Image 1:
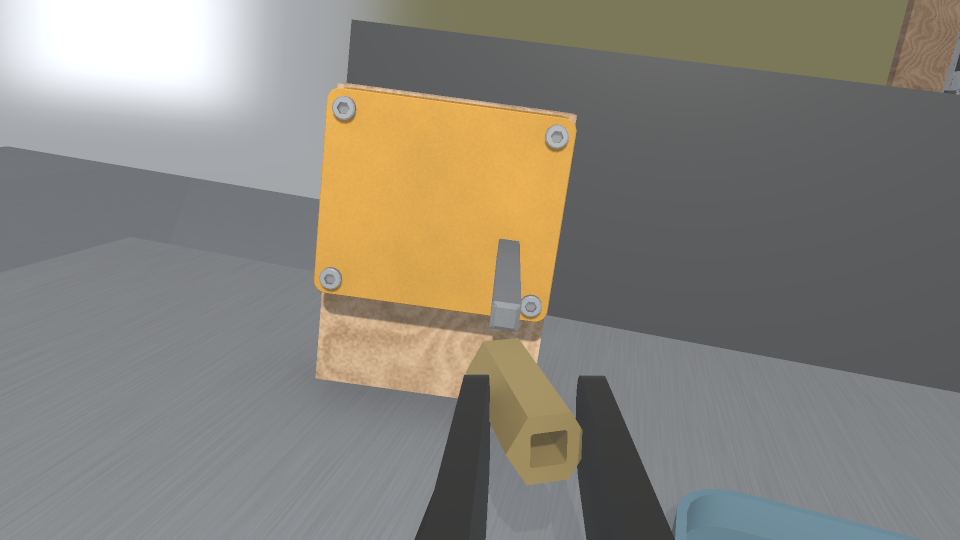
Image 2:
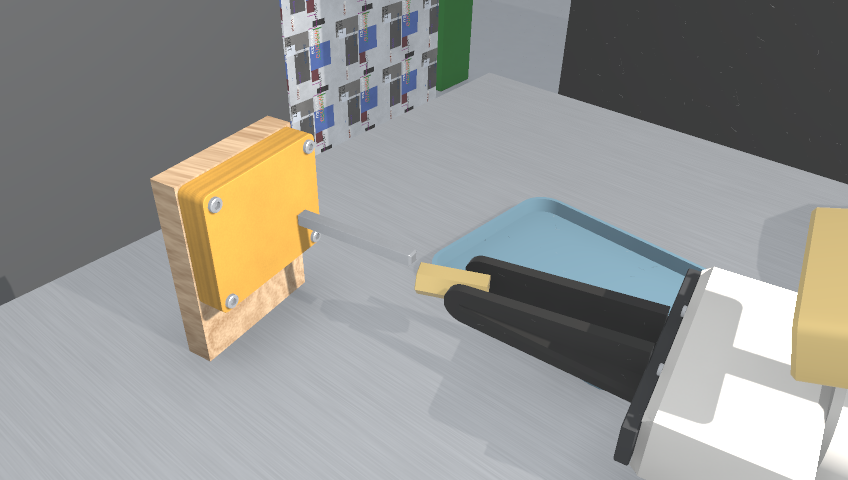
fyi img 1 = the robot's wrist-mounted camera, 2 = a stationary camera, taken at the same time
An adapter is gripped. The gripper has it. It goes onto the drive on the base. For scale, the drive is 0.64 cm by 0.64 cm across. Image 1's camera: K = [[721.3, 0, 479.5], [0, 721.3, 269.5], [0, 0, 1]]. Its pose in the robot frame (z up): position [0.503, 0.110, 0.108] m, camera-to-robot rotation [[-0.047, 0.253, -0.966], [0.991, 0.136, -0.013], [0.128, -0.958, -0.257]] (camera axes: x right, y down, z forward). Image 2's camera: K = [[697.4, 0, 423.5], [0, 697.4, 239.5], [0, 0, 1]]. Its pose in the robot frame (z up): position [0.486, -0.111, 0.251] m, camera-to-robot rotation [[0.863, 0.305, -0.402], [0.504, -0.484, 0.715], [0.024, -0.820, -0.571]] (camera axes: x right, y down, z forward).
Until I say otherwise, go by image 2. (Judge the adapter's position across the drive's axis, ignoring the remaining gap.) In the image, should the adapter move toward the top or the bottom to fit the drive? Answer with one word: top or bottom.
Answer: top
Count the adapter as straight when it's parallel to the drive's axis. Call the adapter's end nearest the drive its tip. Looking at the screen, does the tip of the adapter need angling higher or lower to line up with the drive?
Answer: Higher
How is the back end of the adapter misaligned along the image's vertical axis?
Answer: Tilted up
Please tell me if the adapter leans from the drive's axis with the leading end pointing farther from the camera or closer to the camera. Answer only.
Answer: Closer
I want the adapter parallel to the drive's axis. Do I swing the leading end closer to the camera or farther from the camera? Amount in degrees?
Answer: Farther, 13°
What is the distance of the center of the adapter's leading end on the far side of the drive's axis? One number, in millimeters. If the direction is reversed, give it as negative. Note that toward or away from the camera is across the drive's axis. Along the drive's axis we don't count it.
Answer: +7.4
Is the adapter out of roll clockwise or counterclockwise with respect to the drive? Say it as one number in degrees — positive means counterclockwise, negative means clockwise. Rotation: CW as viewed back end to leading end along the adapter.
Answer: +8
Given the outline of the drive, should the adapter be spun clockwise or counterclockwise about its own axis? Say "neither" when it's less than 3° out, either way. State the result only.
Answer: Clockwise
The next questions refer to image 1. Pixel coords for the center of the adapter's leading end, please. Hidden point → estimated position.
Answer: x=500, y=367
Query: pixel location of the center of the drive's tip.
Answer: x=505, y=317
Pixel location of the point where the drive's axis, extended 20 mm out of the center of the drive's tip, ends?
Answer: x=503, y=351
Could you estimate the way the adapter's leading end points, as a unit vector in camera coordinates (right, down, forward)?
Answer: [-0.23, -0.30, 0.93]
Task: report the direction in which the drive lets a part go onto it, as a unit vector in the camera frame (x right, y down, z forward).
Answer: [0.05, -0.25, 0.97]
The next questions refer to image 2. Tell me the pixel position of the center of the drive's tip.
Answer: x=413, y=258
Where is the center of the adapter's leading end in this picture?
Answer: x=418, y=277
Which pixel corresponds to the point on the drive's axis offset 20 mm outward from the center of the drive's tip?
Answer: x=451, y=272
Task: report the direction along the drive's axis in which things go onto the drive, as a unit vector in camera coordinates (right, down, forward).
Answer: [-0.86, -0.31, 0.40]
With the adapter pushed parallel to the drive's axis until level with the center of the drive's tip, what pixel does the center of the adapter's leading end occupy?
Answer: x=413, y=276
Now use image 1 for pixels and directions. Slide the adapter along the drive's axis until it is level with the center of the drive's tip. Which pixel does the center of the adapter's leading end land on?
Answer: x=500, y=363
